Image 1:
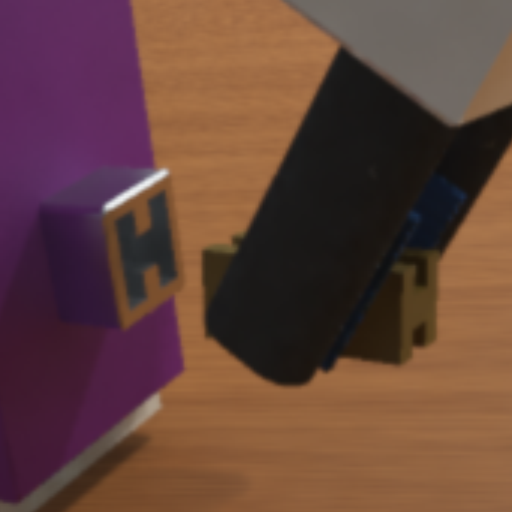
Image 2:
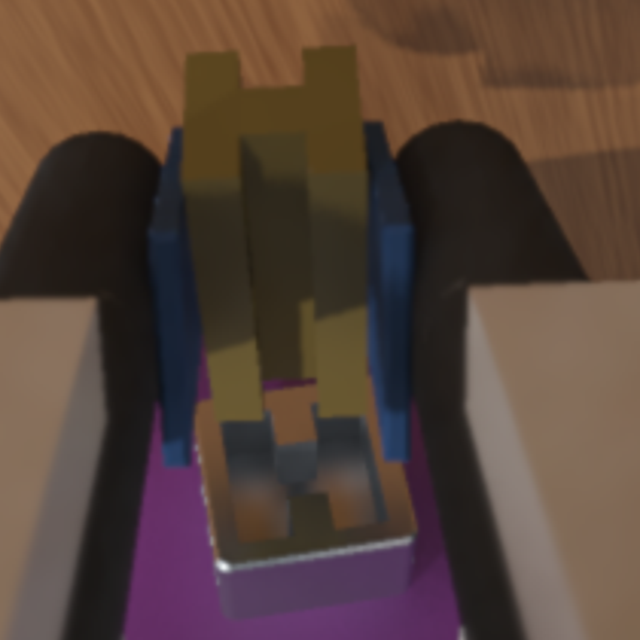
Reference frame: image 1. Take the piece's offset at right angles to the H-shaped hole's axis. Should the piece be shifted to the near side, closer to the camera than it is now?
Yes
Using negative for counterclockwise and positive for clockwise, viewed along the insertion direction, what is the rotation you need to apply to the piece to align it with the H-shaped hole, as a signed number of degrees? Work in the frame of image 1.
-8°
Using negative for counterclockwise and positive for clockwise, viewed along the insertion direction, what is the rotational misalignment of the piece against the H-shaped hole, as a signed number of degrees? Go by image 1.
+8°
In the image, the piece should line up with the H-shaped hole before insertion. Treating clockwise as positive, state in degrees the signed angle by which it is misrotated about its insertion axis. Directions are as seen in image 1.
+8°
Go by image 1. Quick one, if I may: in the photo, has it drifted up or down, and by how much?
Down, 4.0 mm
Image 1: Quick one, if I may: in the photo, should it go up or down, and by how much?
Up, 4.0 mm
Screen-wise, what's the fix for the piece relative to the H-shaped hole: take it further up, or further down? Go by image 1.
Take it further up on the screen.
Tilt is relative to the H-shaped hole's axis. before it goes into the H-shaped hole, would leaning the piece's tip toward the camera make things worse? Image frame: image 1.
yes
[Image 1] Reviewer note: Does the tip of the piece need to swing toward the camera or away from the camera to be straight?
The tip needs to swing 2° away from the camera.
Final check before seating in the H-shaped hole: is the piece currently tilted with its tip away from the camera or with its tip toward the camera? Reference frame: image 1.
It is tilted with its tip 2° toward the camera.
